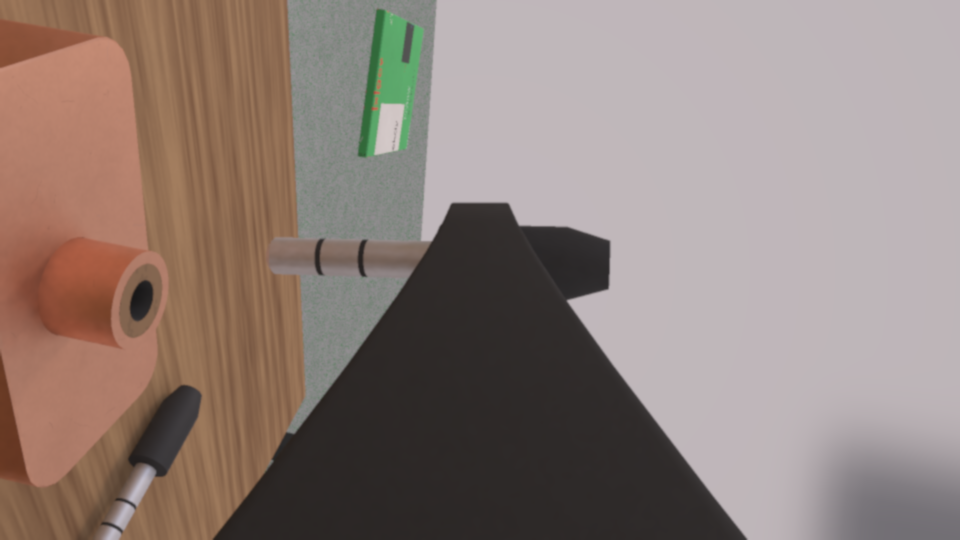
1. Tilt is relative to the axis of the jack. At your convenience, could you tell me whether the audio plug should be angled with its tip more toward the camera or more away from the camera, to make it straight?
Toward

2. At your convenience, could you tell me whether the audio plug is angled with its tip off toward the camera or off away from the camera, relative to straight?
Away

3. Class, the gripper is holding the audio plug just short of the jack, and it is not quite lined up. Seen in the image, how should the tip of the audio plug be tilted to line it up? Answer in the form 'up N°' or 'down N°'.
up 8.9°

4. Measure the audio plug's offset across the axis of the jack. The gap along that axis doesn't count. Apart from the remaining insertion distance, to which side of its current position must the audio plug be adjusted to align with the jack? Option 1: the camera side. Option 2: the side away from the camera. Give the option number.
1

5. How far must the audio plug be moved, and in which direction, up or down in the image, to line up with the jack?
11.8 mm down
